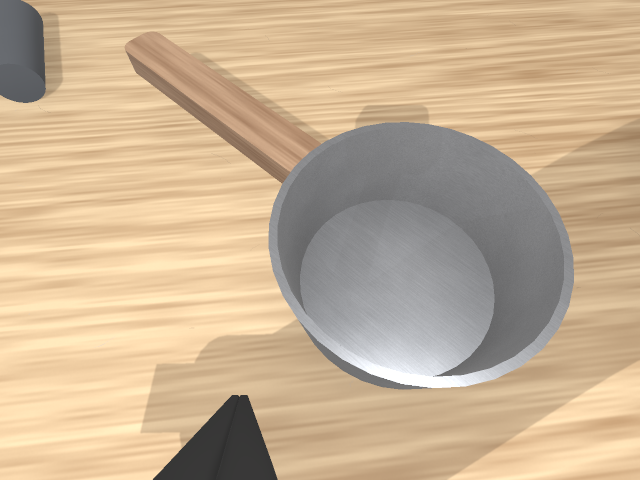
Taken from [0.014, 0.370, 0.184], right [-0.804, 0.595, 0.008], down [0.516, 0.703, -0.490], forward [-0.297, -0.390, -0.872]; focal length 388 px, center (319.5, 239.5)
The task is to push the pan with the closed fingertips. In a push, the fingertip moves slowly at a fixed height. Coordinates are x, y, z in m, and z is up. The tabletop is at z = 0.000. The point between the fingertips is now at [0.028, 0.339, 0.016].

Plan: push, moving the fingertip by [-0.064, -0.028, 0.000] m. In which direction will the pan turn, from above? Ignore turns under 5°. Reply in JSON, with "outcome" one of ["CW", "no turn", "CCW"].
{"outcome": "CW"}

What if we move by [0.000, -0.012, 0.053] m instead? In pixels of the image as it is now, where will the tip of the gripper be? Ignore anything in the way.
[189, 355]

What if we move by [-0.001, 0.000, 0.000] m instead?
[242, 408]

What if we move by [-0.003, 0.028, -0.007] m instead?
[288, 468]

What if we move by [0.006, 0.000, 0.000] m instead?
[228, 419]

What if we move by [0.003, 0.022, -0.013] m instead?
[267, 466]

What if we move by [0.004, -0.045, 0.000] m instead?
[181, 326]
